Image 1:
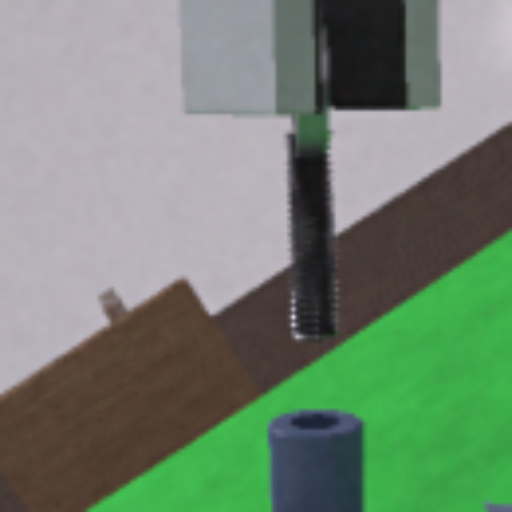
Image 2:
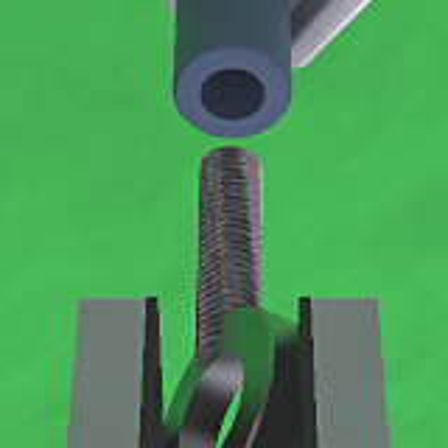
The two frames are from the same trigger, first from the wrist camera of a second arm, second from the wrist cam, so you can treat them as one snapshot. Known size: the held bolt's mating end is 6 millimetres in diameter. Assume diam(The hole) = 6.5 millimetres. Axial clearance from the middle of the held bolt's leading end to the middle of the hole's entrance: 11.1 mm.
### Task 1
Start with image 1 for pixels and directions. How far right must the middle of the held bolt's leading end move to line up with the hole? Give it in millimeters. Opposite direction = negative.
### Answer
-0.2

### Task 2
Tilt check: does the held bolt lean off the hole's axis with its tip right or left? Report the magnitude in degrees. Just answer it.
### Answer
0 degrees

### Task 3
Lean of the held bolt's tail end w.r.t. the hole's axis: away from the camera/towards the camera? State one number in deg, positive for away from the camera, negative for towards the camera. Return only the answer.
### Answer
0
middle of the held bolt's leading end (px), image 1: [315, 335]
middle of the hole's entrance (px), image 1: [315, 421]
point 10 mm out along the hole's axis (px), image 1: [313, 343]
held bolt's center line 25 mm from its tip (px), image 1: [309, 131]
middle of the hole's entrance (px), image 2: [232, 94]
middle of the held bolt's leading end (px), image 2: [230, 167]
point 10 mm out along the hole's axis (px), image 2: [232, 160]
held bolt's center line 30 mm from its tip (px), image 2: [228, 408]
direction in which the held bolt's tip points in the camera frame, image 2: [0.00, -0.75, 0.66]
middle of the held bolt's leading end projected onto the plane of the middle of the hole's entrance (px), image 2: [230, 94]
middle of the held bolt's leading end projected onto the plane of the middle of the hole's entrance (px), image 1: [317, 421]
